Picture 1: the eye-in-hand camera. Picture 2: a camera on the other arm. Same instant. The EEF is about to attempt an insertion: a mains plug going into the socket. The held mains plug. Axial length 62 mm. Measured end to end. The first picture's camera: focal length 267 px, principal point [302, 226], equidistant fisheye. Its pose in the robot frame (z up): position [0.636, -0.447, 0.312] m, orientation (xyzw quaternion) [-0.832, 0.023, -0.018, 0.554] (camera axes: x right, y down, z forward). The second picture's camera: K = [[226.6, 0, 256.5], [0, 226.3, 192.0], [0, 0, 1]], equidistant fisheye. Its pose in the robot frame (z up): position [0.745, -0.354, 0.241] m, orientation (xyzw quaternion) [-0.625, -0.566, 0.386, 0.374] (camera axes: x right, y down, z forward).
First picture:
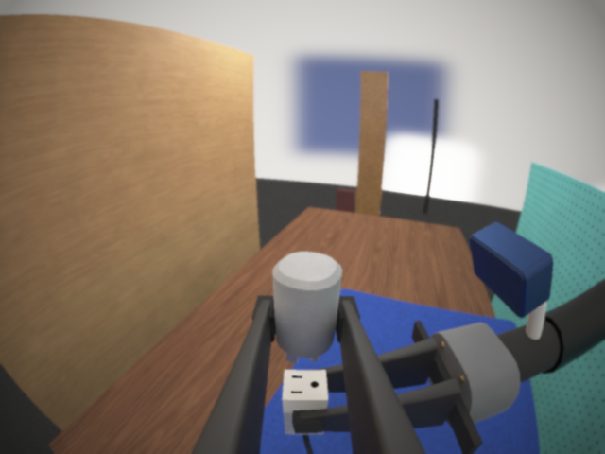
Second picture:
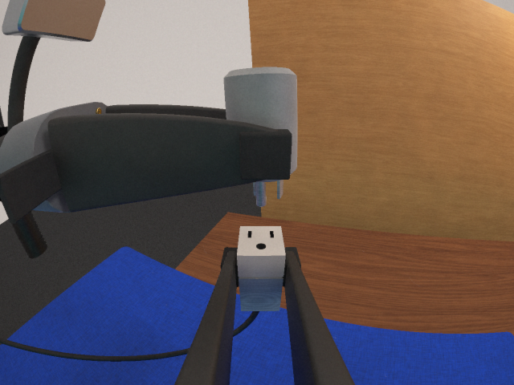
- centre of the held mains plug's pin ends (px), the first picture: [304, 356]
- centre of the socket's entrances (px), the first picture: [305, 384]
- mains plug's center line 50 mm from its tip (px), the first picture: [307, 287]
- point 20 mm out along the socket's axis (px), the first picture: [305, 364]
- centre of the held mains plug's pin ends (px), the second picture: [265, 199]
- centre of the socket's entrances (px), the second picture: [260, 239]
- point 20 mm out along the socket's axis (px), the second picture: [261, 208]
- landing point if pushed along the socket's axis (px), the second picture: [264, 238]
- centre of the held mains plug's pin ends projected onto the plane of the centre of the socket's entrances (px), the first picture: [304, 382]

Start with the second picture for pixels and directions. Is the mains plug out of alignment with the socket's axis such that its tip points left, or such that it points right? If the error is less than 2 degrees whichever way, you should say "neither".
right

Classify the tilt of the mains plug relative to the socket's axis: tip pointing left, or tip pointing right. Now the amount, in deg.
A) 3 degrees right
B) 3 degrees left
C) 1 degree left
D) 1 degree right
A

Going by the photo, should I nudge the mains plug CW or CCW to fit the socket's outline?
Nudge it 21° CCW.

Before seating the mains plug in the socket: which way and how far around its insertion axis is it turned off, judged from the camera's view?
clockwise 21°

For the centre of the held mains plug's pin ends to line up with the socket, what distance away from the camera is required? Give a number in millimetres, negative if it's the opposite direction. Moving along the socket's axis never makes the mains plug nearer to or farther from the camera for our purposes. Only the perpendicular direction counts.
-0.7

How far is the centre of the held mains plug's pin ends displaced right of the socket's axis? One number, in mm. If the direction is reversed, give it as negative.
2.0

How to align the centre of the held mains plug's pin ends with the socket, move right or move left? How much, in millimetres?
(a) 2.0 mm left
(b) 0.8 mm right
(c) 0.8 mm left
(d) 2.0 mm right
a

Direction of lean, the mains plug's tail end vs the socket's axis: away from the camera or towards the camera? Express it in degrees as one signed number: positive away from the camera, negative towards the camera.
-1

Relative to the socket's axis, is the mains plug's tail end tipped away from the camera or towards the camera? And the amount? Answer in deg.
towards, 1 degree
